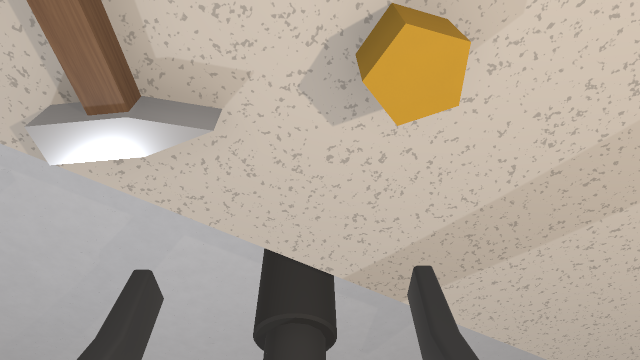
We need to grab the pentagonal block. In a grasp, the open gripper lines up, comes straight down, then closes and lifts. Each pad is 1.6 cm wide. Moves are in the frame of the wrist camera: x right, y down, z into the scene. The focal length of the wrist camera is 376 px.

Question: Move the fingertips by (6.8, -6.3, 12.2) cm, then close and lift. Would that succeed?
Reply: No
